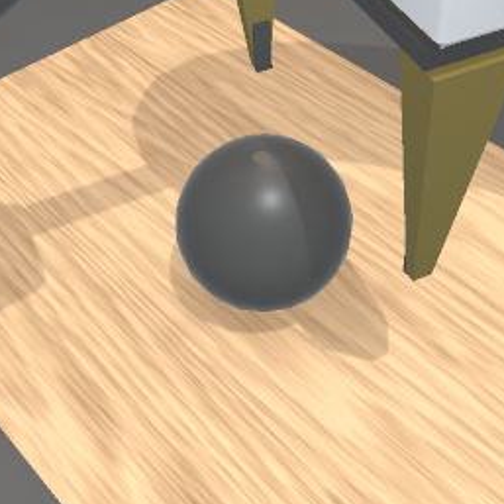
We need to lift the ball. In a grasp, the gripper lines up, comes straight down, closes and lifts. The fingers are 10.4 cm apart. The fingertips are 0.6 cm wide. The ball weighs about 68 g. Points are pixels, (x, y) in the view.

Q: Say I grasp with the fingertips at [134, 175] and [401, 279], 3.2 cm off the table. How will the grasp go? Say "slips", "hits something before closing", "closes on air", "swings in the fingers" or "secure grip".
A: secure grip
